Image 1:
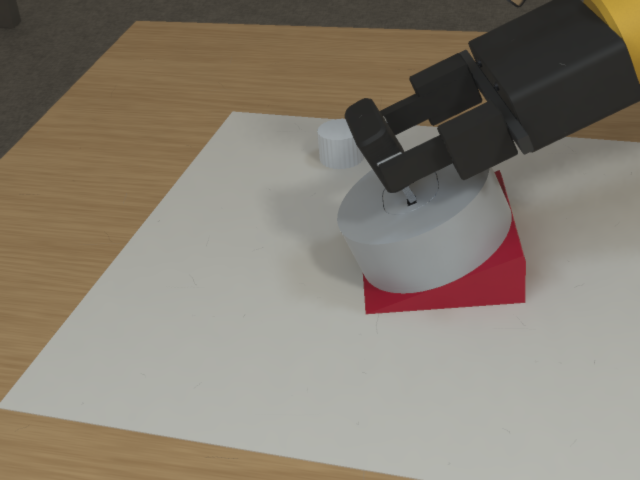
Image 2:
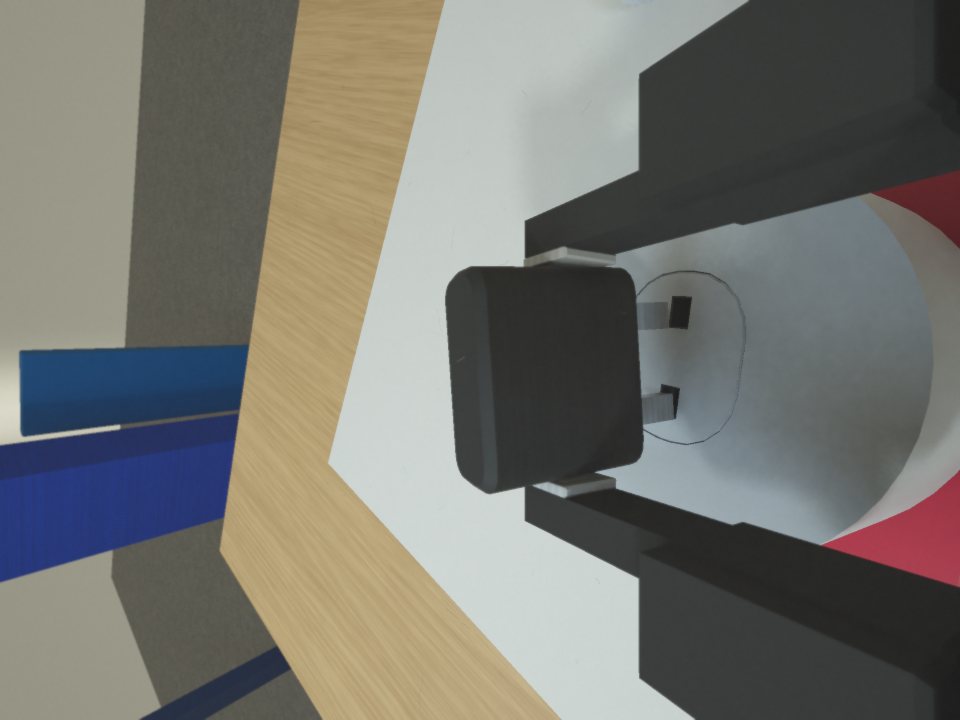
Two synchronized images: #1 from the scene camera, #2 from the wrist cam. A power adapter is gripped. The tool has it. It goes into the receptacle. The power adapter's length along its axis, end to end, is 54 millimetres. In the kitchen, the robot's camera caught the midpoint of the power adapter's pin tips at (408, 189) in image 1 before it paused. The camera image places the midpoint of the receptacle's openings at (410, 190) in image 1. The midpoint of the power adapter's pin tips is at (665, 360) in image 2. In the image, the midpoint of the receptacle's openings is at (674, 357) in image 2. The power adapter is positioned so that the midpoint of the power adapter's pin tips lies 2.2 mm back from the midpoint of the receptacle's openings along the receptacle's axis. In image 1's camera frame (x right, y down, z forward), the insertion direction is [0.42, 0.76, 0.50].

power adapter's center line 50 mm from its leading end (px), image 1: (366, 124)
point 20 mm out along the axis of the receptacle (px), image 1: (396, 162)
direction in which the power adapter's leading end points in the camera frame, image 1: [0.49, 0.67, 0.55]
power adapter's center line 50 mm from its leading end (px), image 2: (480, 379)
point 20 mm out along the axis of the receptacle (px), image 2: (615, 357)
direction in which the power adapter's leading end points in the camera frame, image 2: [0.91, -0.07, 0.41]
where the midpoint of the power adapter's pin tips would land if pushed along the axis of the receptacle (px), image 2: (671, 360)
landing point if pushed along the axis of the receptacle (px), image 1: (409, 192)

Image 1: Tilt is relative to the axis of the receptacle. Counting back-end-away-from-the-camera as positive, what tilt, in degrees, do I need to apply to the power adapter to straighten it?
4 degrees

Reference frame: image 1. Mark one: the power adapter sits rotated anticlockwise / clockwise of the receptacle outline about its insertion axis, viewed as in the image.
anticlockwise

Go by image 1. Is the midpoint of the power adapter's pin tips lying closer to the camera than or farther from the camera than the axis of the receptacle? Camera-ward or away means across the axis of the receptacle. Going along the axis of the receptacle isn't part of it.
closer

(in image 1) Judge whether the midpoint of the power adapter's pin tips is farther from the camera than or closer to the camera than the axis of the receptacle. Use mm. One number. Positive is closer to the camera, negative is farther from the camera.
1

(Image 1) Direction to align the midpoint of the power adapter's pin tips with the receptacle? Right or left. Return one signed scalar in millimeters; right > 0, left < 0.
1

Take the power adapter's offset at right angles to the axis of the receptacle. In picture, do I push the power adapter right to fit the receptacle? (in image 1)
Yes

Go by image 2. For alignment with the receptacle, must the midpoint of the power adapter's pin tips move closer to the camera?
yes

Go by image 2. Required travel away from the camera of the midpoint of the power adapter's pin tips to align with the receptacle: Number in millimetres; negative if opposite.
-1
